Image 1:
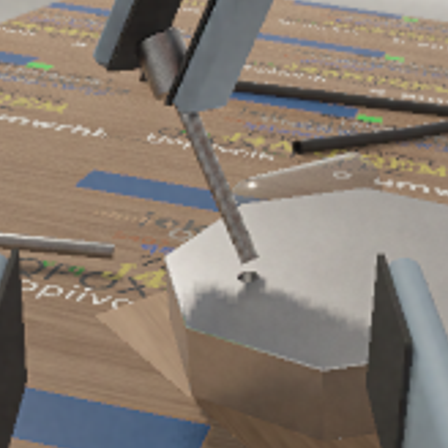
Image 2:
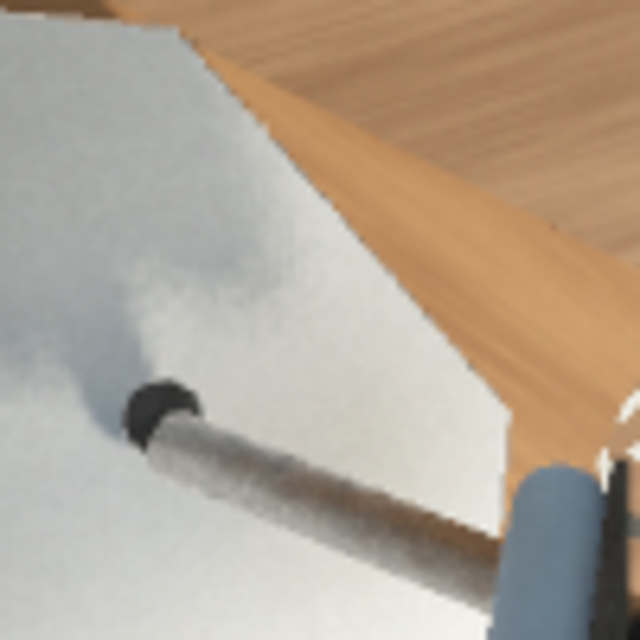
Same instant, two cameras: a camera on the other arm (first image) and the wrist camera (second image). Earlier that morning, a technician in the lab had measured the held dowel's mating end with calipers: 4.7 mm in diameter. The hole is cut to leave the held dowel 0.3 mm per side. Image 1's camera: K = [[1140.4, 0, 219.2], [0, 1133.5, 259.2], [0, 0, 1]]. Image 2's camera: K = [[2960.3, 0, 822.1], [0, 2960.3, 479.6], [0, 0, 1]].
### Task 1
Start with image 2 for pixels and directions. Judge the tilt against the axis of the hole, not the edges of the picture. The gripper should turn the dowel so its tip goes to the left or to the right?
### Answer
So the tip goes to the right.

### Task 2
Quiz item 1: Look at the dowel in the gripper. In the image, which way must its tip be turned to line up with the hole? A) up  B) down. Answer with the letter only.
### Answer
B

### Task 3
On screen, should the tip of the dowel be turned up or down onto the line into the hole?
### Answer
down

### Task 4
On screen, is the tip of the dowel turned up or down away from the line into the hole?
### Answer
up

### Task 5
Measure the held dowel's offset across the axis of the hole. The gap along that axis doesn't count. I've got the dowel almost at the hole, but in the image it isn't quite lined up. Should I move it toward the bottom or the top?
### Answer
top
